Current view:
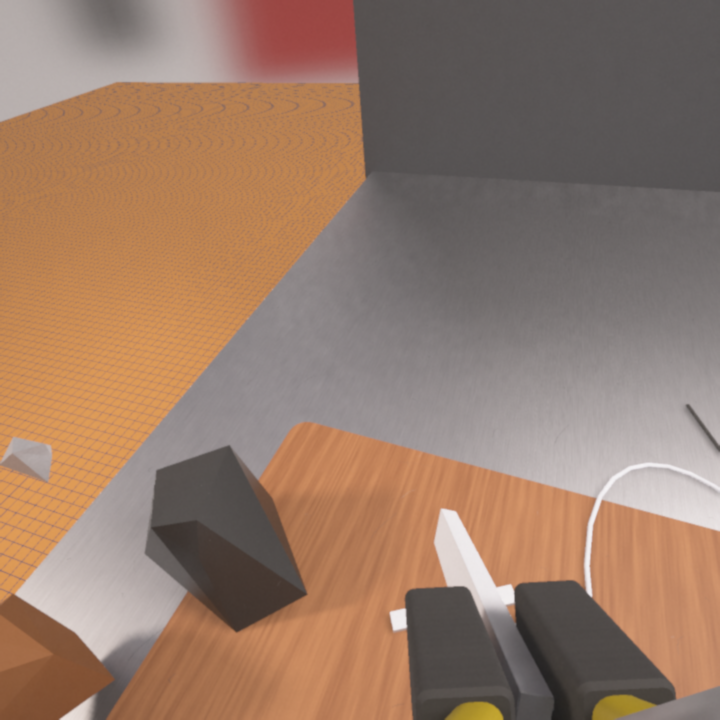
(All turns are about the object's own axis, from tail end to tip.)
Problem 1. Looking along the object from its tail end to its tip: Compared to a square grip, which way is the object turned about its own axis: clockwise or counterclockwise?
Clockwise
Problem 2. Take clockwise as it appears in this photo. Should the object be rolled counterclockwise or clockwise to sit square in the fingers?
Counterclockwise
